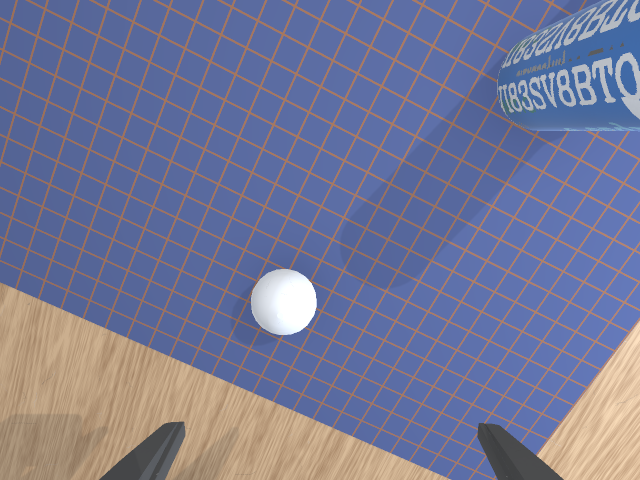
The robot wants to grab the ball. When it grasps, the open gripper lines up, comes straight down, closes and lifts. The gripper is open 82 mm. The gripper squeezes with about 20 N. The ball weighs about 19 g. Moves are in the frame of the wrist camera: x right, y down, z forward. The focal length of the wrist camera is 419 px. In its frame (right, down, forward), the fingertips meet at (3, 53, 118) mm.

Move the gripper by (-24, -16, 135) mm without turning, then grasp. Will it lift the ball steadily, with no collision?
Yes

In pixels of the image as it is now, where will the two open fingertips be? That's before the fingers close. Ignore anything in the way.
(217, 300) and (353, 300)
